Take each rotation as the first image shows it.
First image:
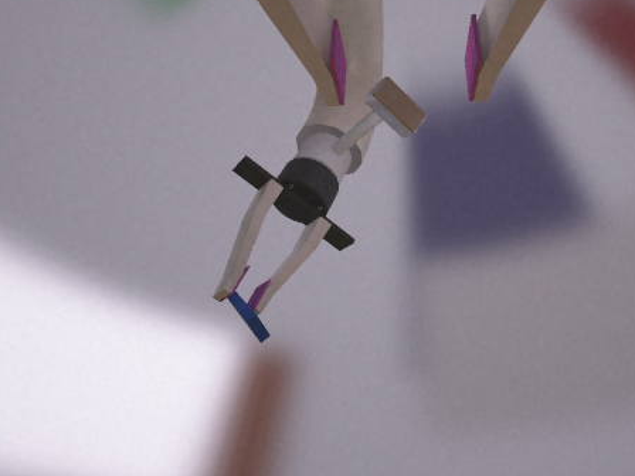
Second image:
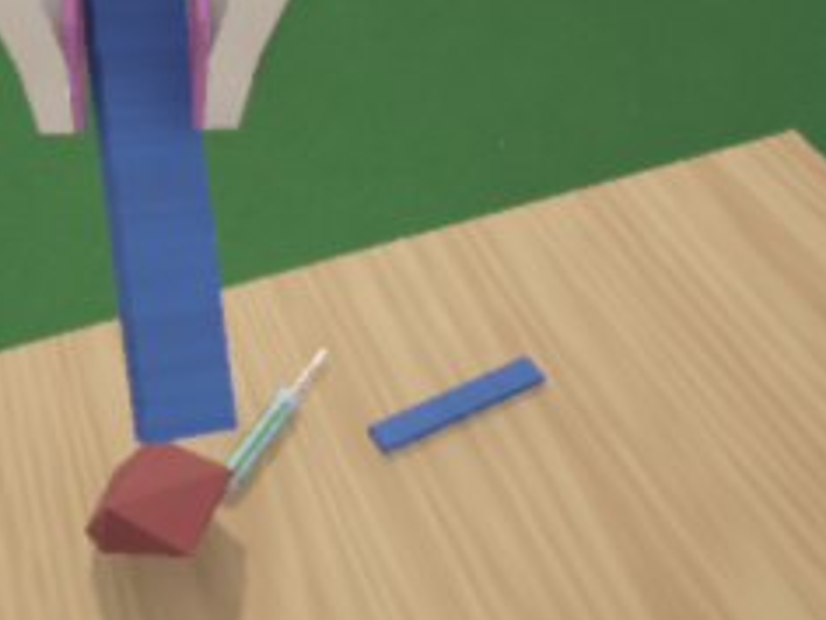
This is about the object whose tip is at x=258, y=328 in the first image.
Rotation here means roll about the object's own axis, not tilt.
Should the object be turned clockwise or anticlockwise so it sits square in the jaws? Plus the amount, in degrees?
21° anticlockwise
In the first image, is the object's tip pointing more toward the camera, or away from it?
Toward
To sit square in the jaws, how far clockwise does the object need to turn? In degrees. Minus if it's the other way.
-21
